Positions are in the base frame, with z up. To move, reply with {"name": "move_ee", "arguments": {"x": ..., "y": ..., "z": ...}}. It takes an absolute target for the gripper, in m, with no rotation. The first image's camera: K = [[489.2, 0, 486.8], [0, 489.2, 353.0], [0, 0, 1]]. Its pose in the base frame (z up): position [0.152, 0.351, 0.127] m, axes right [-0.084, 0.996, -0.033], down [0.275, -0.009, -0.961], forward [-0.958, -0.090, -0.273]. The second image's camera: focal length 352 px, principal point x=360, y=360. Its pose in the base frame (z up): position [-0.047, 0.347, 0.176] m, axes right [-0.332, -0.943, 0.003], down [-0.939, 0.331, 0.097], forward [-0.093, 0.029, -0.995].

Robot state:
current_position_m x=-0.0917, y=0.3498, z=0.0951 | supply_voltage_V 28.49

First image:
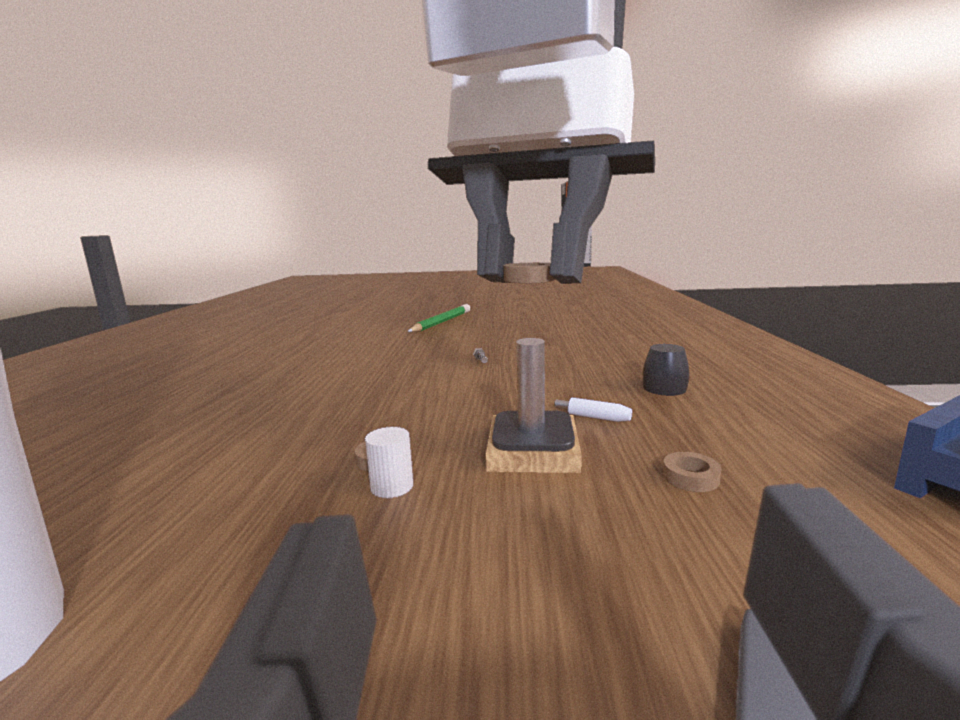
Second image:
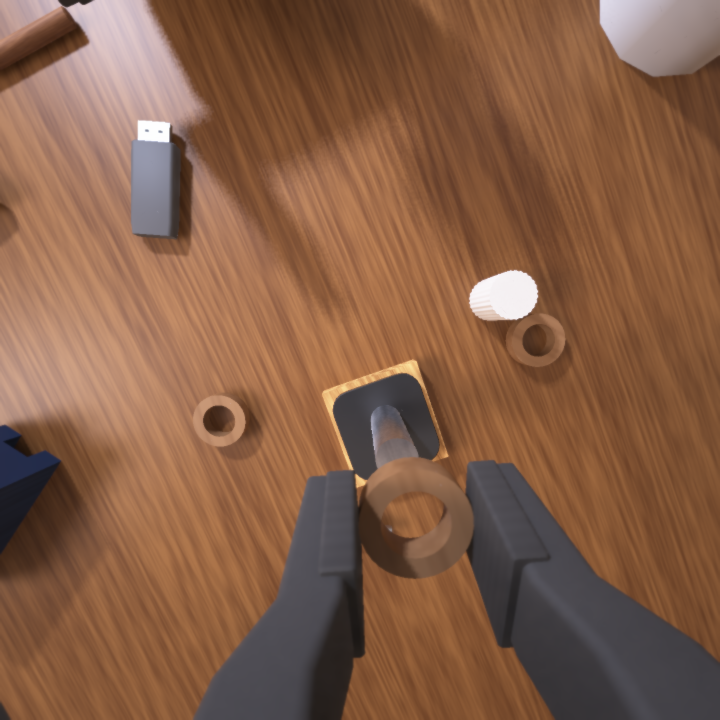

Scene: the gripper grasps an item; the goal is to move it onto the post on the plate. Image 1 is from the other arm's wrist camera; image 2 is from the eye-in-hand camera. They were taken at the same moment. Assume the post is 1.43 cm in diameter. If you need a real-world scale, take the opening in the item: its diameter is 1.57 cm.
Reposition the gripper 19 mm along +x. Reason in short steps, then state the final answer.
Now at x=-0.0917, y=0.3498, z=0.0951
Move by x=0.0190, y=0.0000, z=0.0000
x: -0.0917 + 0.0190 = -0.0727
y: 0.3498 + 0.0000 = 0.3498
z: 0.0951 + 0.0000 = 0.0951
Answer: {"name": "move_ee", "arguments": {"x": -0.0727, "y": 0.3498, "z": 0.0951}}

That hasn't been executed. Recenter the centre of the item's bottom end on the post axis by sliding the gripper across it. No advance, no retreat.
{"name": "move_ee", "arguments": {"x": -0.0919, "y": 0.3498, "z": 0.0951}}
